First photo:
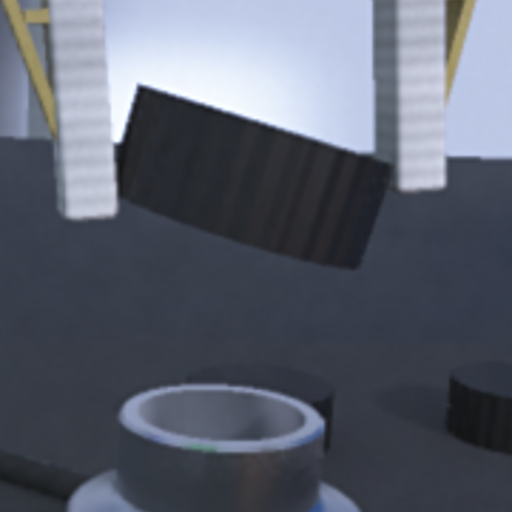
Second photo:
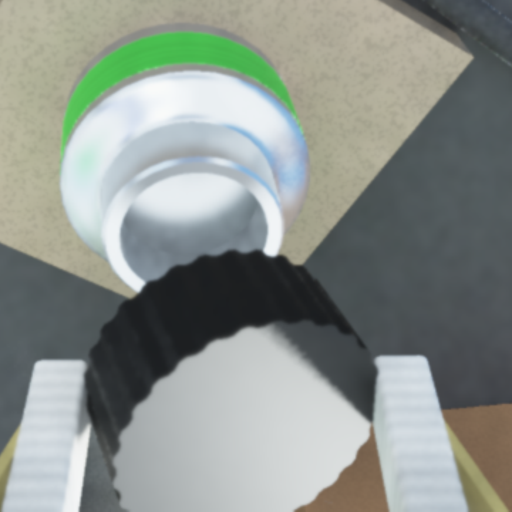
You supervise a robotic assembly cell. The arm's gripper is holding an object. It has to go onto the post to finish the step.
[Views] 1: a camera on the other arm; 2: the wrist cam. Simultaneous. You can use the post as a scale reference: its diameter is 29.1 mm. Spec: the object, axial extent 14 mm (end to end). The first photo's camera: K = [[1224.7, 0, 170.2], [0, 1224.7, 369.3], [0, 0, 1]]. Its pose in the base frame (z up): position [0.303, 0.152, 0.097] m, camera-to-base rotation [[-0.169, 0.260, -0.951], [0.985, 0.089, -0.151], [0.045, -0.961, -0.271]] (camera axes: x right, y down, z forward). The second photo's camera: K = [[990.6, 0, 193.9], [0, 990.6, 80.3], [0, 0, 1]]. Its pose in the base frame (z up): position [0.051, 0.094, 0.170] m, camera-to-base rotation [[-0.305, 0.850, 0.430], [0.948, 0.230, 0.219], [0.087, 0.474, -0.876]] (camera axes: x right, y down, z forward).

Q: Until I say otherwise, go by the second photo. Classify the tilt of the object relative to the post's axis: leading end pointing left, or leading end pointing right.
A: Left
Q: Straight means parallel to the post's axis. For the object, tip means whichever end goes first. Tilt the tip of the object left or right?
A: Right
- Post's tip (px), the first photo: (221, 413)
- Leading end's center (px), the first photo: (233, 226)
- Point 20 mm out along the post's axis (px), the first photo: (229, 274)
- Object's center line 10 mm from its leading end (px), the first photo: (256, 154)
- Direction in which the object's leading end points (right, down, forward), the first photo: [-0.30, 0.93, 0.22]
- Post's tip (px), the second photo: (194, 236)
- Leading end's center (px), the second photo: (211, 358)
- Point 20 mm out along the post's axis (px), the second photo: (206, 323)
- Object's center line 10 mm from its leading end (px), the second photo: (239, 411)
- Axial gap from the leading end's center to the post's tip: 26.6 mm
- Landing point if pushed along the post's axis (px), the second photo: (194, 237)
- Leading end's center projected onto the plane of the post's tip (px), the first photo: (222, 414)
